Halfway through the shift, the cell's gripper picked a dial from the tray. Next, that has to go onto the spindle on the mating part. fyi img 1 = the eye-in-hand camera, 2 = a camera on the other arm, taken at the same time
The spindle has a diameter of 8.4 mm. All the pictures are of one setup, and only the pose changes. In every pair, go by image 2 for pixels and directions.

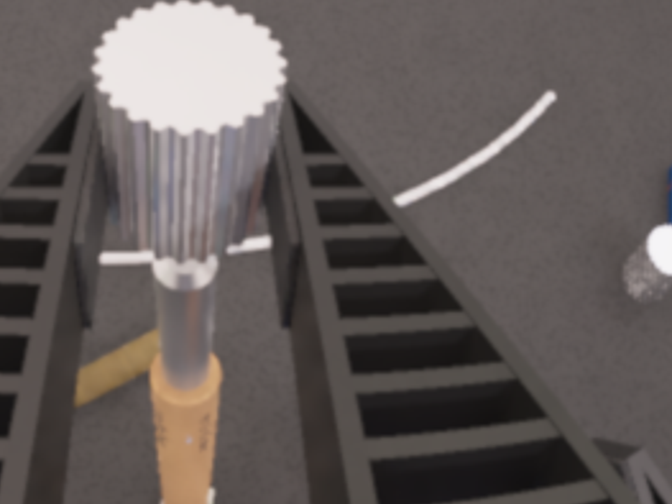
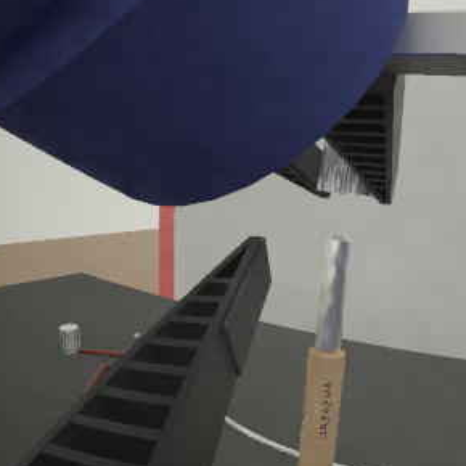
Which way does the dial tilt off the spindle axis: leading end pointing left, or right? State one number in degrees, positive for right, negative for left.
-1
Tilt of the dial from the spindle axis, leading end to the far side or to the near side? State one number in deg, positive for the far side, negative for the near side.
+1
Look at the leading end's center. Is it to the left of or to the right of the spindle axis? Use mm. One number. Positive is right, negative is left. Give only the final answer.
0.0

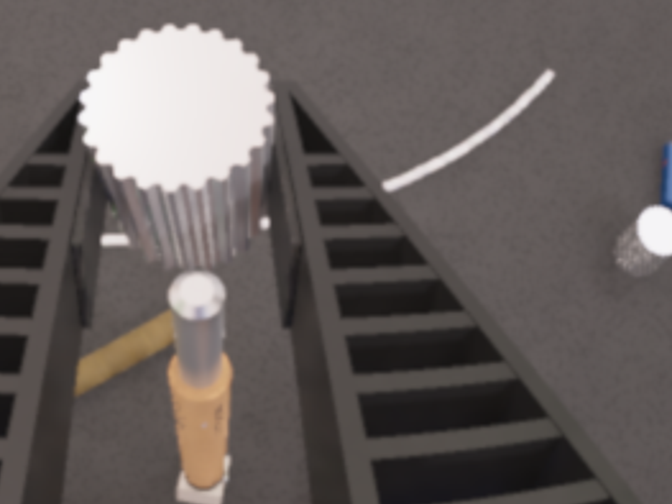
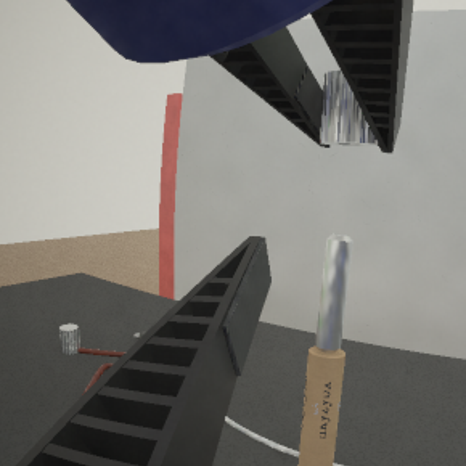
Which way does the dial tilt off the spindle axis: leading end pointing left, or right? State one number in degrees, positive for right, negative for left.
+5
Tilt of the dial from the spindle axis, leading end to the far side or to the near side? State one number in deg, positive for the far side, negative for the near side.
+5
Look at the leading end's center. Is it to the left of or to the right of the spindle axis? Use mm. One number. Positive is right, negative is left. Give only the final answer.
-0.8
